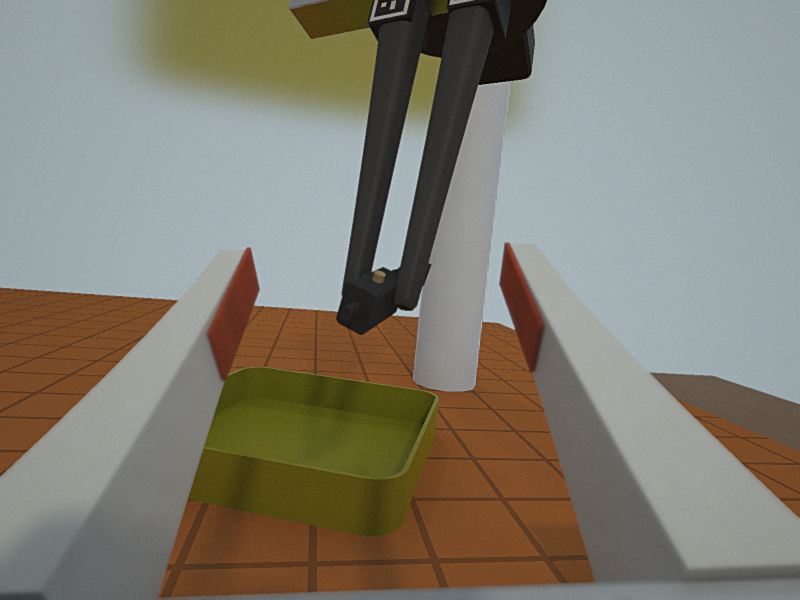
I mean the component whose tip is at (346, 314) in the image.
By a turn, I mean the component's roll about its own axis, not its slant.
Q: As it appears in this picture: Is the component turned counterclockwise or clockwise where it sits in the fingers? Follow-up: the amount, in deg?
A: Clockwise, 22.7 degrees
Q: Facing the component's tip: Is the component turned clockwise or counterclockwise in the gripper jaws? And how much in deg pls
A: Clockwise, 22.7 degrees
